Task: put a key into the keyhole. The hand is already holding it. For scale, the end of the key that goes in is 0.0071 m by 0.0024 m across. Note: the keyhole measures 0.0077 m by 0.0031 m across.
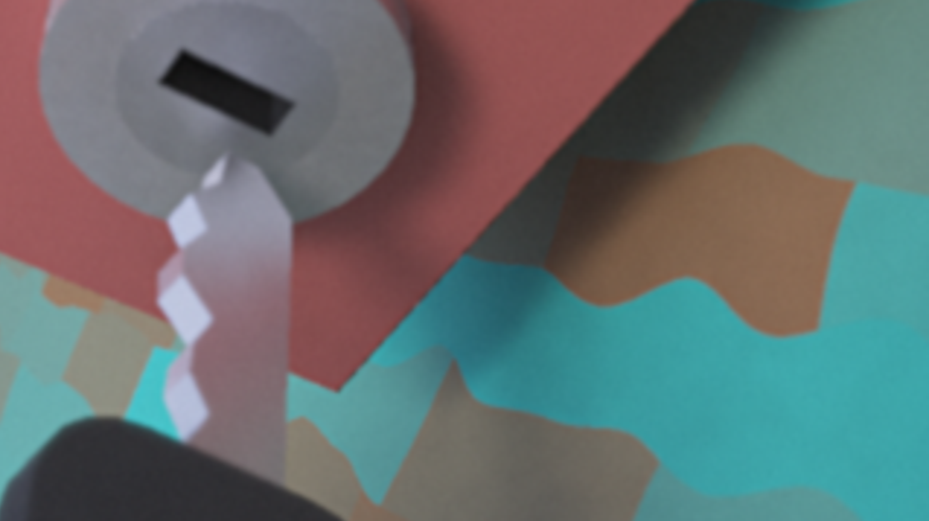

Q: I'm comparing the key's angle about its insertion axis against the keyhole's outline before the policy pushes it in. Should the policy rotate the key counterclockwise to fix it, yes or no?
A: Yes.
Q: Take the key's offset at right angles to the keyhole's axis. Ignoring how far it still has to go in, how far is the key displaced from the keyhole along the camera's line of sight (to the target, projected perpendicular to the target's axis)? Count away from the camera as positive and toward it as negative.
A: +4.5 mm
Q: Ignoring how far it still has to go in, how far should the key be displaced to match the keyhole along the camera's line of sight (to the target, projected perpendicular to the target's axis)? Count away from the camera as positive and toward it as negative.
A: -4.5 mm
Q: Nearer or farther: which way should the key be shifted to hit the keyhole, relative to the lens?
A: Nearer
